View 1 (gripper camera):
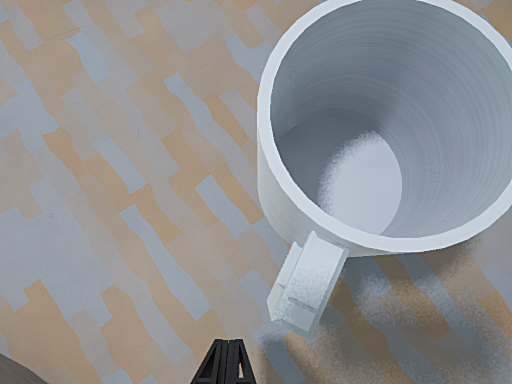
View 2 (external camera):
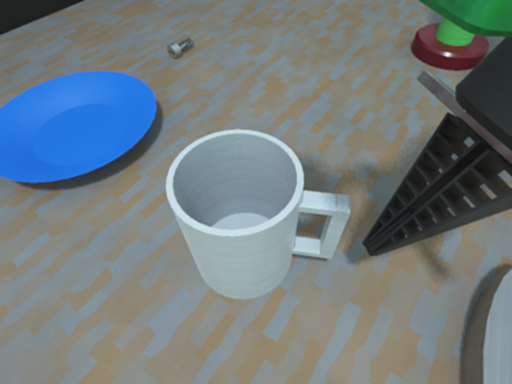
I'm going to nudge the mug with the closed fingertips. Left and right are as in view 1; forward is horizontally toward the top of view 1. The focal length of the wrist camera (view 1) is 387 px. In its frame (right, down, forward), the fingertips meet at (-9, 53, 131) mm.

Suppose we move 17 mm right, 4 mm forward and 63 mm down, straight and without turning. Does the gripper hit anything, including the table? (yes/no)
yes
